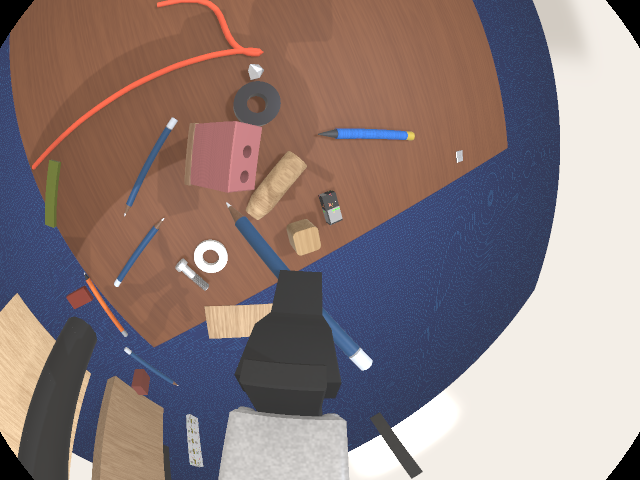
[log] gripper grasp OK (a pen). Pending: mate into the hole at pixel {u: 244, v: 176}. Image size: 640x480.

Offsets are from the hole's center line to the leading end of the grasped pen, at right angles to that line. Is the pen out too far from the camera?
No
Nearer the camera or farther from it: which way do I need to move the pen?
Farther from it.
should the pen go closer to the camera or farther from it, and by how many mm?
farther from the camera, 22.9 mm
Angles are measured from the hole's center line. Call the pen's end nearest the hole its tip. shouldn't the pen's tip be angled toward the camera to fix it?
no
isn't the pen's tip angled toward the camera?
yes
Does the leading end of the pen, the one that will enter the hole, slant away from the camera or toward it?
toward
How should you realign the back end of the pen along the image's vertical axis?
Tilt it up
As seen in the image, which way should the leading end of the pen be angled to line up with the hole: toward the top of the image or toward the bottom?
bottom
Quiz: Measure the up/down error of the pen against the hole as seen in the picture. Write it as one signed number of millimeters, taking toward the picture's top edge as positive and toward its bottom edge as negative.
-17.9 mm
